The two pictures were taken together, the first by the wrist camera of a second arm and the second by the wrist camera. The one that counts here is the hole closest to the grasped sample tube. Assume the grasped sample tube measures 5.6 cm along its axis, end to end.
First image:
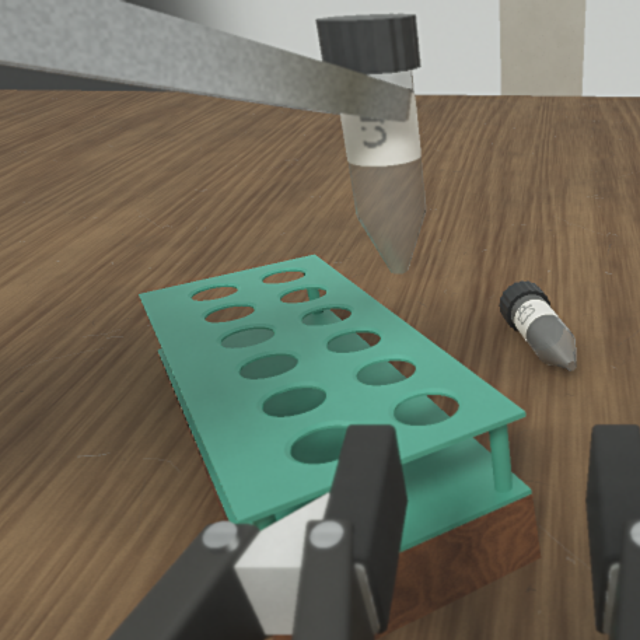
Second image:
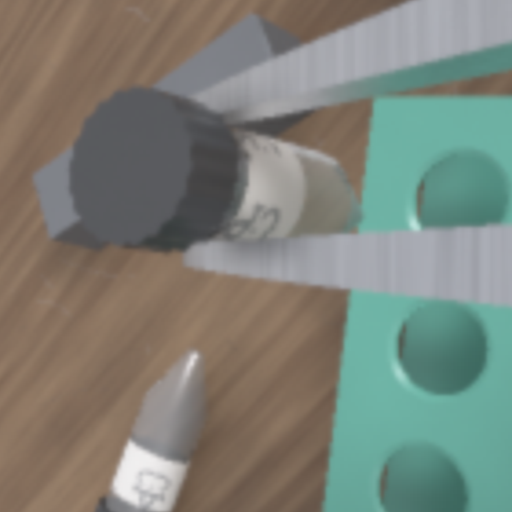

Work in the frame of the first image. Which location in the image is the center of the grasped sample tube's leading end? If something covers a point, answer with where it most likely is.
(399, 270)
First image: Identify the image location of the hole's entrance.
(426, 406)
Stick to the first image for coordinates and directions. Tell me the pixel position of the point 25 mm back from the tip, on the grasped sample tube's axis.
(386, 168)
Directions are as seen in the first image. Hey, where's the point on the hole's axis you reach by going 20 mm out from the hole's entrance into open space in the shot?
(415, 337)
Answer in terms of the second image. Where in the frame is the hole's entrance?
(457, 201)
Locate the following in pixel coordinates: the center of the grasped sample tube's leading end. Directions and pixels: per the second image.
(351, 215)
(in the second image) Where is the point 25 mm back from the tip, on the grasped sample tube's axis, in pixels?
(264, 196)
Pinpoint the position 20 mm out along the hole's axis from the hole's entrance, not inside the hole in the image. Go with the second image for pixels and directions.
(405, 193)
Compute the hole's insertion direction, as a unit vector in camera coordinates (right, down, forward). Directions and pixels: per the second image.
[0.73, 0.01, 0.68]
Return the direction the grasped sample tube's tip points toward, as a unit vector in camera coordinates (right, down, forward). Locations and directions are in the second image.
[0.73, 0.06, 0.68]
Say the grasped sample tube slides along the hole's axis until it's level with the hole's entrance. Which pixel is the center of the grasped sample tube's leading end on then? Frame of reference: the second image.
(452, 227)
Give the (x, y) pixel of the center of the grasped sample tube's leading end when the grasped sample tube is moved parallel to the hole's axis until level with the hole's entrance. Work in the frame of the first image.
(419, 398)
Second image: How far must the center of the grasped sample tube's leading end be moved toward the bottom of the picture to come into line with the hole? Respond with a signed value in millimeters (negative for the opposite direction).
-5
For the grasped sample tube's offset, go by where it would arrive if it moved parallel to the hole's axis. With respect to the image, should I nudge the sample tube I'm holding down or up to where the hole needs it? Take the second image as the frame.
up
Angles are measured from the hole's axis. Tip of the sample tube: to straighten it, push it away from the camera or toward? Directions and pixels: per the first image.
Toward
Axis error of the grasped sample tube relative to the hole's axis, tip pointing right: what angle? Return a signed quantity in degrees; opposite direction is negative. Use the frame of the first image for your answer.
-1.3
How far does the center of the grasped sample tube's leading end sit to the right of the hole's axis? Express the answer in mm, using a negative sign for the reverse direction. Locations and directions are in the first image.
-2
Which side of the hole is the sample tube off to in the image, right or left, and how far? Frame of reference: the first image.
Left, 2 mm
